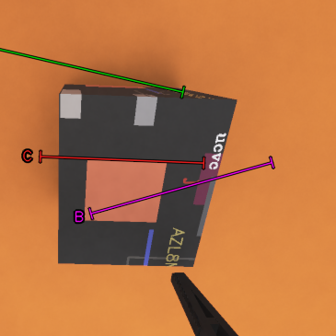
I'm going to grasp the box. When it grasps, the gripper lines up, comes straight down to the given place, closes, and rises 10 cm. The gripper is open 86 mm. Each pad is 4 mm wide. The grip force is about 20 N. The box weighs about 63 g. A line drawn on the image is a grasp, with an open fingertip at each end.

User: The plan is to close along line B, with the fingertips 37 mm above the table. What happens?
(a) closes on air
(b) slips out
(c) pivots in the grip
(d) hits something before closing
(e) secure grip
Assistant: d
